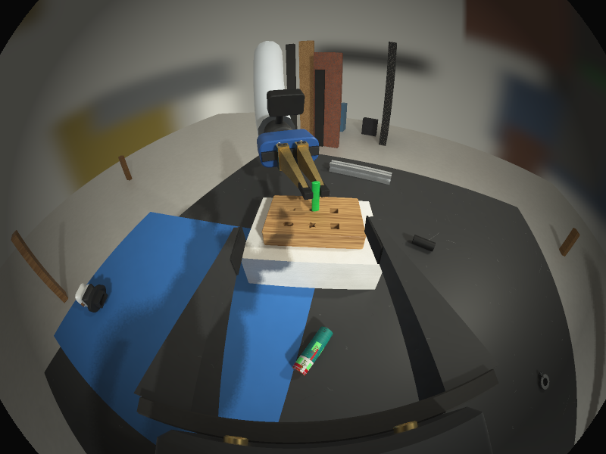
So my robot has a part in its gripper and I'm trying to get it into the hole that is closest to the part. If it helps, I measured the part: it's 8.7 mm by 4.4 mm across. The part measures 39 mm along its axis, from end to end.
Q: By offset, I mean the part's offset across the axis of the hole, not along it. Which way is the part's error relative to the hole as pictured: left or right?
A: Right
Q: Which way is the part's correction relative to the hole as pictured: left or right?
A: Left
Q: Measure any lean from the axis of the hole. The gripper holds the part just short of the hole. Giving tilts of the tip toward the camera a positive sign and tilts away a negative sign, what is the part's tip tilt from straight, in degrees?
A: -6°
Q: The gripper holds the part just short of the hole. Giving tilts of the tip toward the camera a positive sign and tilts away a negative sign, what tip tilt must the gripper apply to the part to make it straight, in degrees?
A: +6°
